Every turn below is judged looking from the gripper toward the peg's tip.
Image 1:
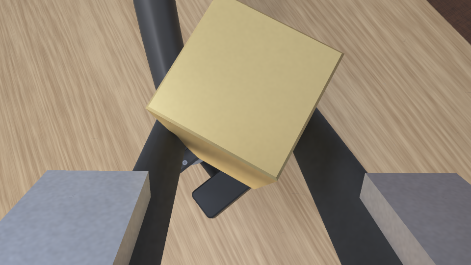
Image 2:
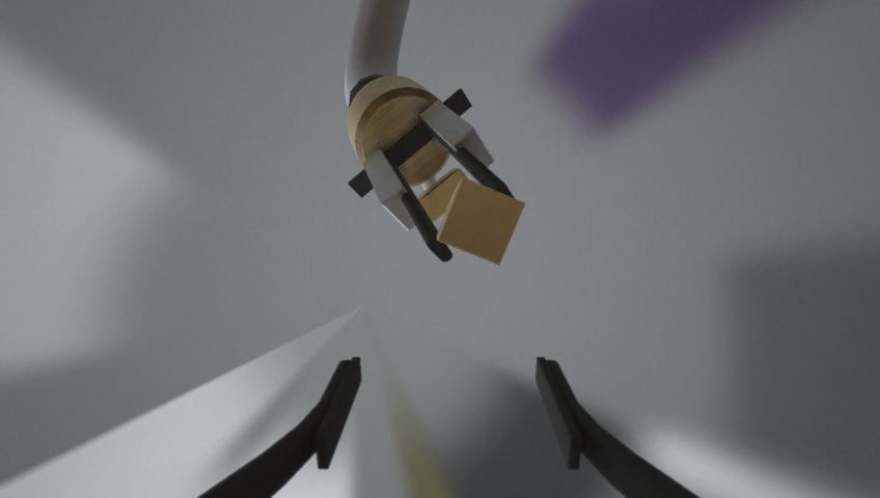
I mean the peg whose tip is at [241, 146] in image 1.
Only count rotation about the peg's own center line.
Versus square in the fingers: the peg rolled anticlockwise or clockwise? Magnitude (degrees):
Clockwise, 29°
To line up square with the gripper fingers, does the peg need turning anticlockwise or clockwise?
Anticlockwise
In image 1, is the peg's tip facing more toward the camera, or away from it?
Away
